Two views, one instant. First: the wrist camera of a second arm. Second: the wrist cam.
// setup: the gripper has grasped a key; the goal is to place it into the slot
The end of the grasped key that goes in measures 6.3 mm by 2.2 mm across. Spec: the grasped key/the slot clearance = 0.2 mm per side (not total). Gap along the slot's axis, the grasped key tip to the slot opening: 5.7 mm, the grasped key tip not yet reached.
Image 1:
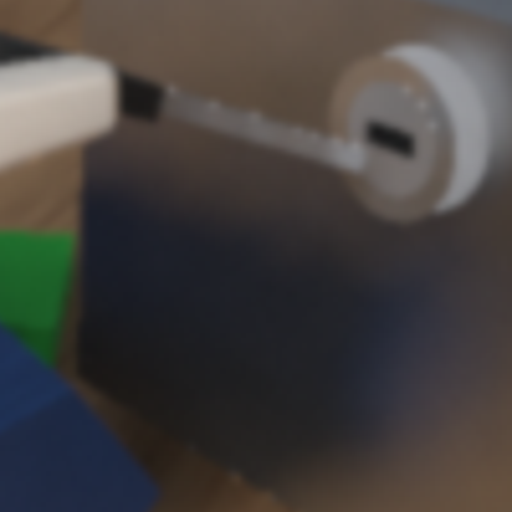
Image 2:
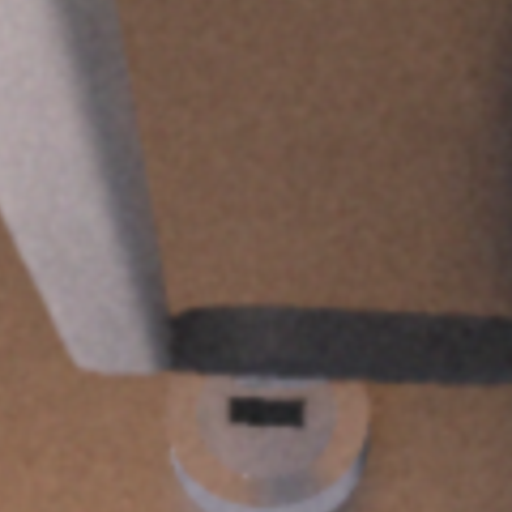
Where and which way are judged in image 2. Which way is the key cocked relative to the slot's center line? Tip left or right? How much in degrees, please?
9.3 degrees left

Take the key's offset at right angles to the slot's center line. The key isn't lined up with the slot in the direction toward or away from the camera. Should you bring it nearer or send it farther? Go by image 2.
Nearer

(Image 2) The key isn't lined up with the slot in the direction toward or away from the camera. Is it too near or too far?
Too far

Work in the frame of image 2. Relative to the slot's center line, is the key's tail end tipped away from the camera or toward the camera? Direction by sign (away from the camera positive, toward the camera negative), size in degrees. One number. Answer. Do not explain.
-24.1

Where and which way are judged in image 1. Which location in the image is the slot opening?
(390, 138)

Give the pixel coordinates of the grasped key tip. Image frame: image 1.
(359, 159)

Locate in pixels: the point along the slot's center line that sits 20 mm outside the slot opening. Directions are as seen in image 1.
(259, 181)

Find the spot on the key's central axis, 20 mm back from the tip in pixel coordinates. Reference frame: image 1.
(207, 114)

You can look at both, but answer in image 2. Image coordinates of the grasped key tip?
(257, 374)

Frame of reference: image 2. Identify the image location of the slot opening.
(266, 412)

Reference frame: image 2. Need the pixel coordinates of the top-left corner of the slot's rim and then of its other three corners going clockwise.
(229, 396), (306, 400), (304, 428), (227, 424)

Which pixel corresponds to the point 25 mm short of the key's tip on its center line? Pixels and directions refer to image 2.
(310, 360)

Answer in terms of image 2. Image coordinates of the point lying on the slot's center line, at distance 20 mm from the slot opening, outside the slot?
(255, 305)

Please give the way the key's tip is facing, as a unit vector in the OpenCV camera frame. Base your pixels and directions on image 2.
[-0.19, -0.15, 0.97]

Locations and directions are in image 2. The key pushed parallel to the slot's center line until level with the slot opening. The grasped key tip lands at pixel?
(261, 403)

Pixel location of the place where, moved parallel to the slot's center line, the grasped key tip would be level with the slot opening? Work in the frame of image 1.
(394, 148)

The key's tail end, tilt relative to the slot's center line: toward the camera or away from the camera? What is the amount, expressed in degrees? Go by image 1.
0.9 degrees away
